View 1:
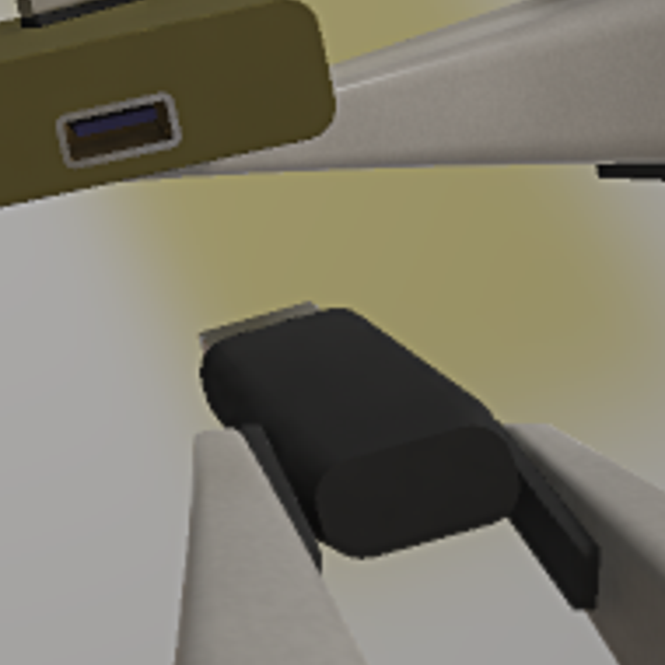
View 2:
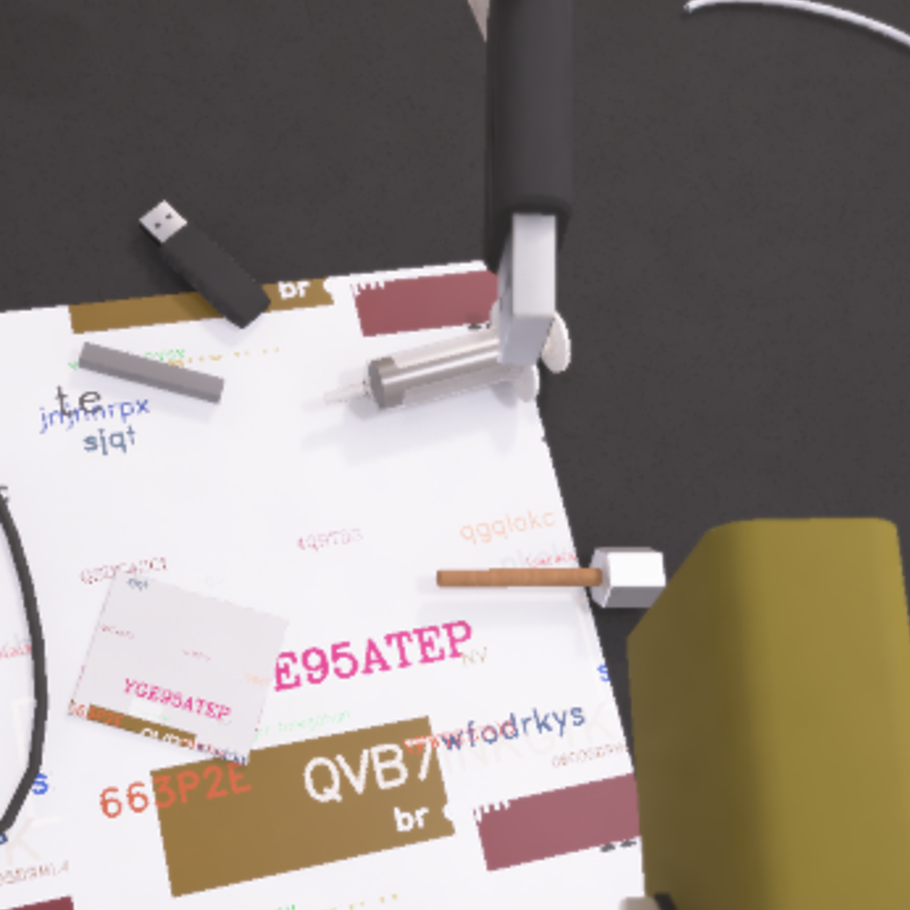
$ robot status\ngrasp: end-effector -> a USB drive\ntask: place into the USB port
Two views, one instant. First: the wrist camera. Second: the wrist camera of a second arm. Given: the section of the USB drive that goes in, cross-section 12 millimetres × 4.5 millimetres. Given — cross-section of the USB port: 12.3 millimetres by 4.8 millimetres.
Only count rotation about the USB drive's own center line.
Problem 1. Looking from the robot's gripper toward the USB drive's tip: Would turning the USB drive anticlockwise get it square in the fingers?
No
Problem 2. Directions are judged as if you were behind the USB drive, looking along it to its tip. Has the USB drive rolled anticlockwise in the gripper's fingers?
Yes
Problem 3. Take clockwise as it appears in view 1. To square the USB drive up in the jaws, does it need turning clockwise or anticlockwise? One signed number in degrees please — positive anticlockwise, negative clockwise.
-15
